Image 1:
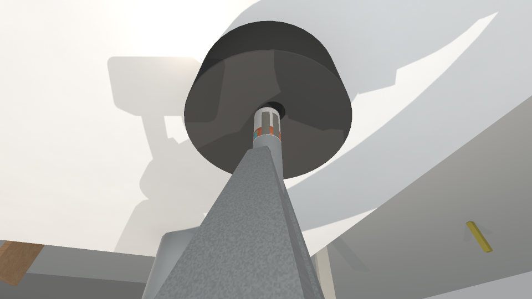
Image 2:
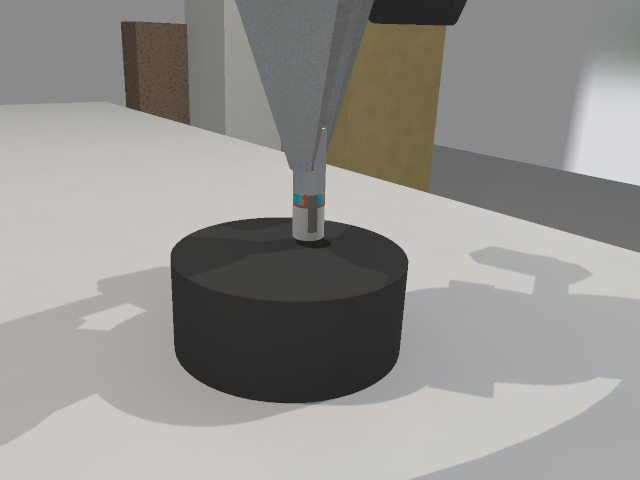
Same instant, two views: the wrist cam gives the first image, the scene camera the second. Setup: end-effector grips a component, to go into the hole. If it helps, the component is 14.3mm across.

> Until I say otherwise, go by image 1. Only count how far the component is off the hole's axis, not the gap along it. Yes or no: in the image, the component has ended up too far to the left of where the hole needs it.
Yes
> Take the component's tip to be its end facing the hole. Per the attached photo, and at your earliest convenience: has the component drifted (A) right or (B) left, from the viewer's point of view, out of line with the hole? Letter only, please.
B
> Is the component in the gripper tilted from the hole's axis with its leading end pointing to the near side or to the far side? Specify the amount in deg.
3 deg to the near side
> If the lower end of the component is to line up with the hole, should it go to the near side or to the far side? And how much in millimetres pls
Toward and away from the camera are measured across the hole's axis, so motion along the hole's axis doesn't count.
0.9 mm to the near side
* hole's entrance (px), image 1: [272, 112]
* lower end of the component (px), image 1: [267, 116]
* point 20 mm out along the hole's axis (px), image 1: [273, 135]
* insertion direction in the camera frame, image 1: [0.01, -0.72, 0.70]
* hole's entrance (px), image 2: [314, 243]
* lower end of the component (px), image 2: [308, 236]
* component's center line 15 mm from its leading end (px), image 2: [308, 204]
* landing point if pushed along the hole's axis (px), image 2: [307, 242]
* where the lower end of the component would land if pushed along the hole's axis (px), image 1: [267, 113]
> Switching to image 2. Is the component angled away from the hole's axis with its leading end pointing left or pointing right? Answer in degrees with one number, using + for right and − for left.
1
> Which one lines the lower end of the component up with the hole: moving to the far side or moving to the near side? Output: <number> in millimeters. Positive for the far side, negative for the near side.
-0.9
